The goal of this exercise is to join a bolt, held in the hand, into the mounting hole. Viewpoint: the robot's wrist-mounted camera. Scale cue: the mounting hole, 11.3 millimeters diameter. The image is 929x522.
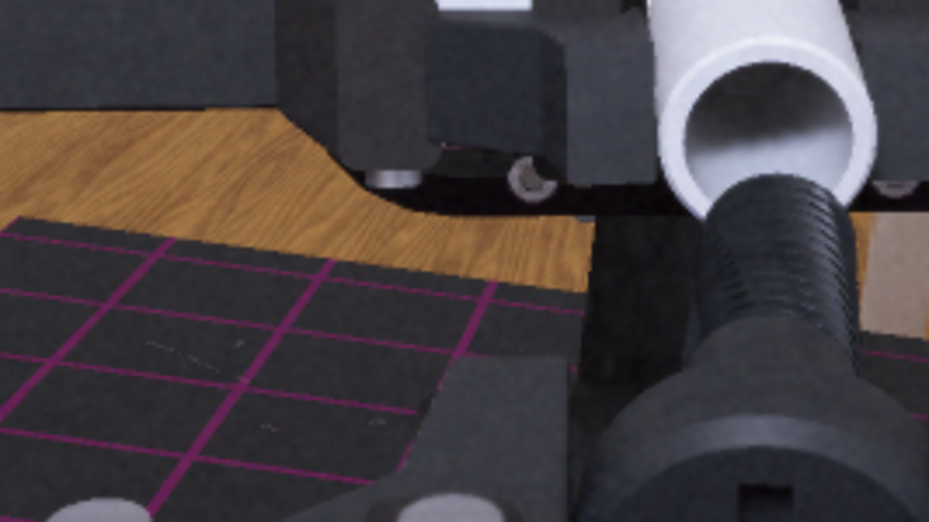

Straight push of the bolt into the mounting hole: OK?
Not yet. Tilt the bolt's back end 5 degrees right, pivoting on its leading end. Move the bolt 1 mm right and 2 mm toward the camera. Then slide it straight in.

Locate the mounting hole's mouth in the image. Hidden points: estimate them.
(768, 141)

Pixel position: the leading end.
(777, 242)

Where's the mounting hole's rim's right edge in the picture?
(852, 125)

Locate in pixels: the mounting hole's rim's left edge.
(684, 157)

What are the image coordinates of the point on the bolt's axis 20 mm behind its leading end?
(771, 394)

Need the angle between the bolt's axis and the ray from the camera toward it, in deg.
24

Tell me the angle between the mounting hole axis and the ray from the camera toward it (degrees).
22

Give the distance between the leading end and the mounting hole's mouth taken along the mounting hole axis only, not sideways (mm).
11

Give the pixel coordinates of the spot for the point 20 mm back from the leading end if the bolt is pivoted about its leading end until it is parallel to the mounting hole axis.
(805, 393)

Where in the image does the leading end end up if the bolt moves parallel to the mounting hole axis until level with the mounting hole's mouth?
(764, 177)

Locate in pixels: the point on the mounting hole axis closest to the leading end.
(780, 204)
